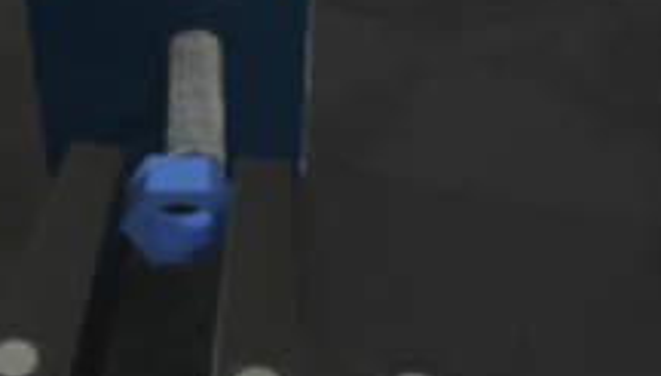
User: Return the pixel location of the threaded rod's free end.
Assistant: (196, 167)

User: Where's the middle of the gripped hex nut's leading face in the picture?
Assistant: (180, 192)

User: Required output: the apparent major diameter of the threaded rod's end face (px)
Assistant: 57

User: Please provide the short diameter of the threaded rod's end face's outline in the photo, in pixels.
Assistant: 38

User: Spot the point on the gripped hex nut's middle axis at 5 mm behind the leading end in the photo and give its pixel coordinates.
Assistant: (179, 218)

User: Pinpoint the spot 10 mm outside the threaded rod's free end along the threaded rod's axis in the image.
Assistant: (196, 221)

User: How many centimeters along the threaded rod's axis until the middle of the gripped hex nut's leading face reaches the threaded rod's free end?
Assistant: 0.74 cm

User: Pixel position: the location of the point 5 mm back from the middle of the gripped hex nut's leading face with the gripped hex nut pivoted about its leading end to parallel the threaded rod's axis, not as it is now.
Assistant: (180, 220)

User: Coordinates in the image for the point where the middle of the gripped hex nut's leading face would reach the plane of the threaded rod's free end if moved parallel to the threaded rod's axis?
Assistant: (180, 152)

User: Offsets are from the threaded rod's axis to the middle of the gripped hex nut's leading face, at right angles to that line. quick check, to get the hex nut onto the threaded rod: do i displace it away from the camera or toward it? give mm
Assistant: away from the camera, 3.0 mm

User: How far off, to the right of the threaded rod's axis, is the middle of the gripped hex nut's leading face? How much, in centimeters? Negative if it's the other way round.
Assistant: -0.21
